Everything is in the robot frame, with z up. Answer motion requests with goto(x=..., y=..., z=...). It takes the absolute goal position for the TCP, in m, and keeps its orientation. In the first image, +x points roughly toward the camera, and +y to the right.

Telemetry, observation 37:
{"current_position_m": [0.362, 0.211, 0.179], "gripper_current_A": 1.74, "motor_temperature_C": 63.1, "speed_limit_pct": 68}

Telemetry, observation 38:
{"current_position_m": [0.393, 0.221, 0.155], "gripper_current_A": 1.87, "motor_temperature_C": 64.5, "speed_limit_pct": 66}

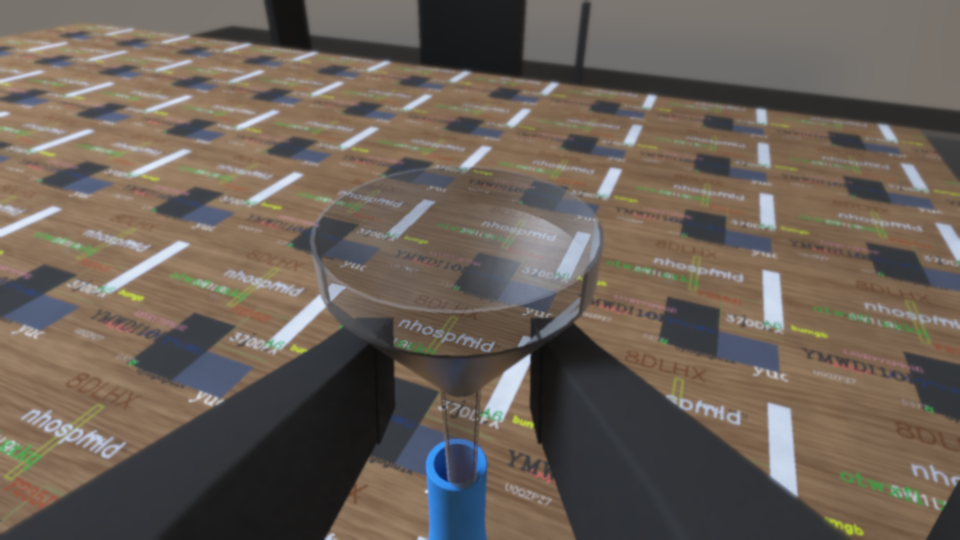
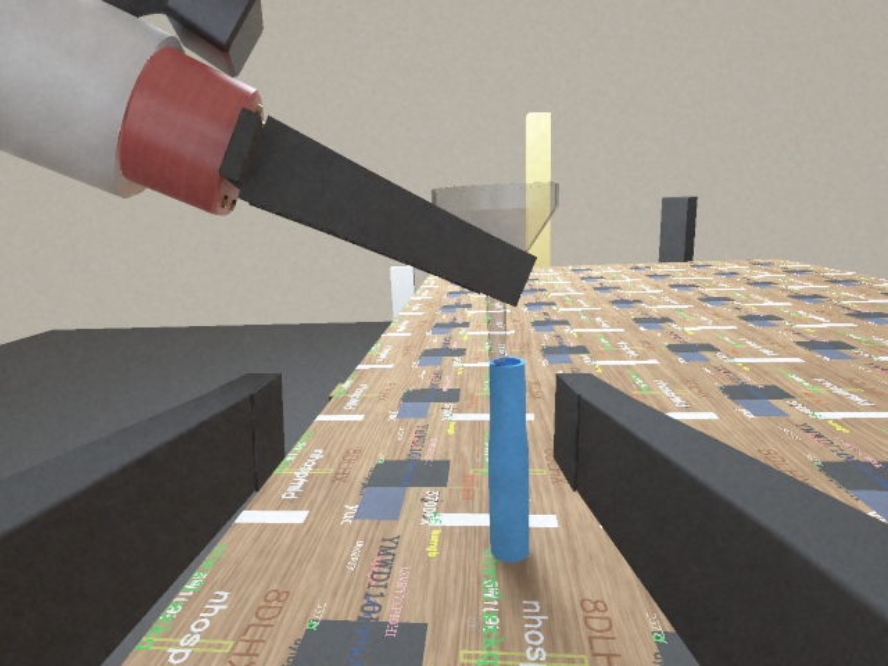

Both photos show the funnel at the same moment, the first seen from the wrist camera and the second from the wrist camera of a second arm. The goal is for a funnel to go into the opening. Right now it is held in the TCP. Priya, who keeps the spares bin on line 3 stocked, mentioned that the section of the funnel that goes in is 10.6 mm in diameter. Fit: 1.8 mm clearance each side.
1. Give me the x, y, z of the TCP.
[0.393, 0.221, 0.155]

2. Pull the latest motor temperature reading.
64.5 C

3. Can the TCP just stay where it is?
goto(x=0.393, y=0.221, z=0.155)

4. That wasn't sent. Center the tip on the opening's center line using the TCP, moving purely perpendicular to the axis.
goto(x=0.387, y=0.218, z=0.155)
